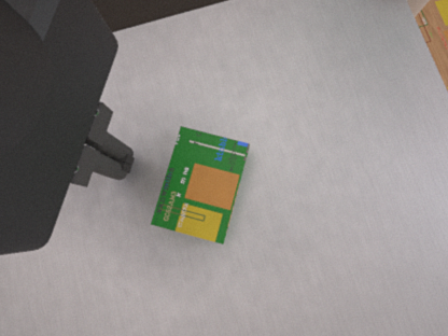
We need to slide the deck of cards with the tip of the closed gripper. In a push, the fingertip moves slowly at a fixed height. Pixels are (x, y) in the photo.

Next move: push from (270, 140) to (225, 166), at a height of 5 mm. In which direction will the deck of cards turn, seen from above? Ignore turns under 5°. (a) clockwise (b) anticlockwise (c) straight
b
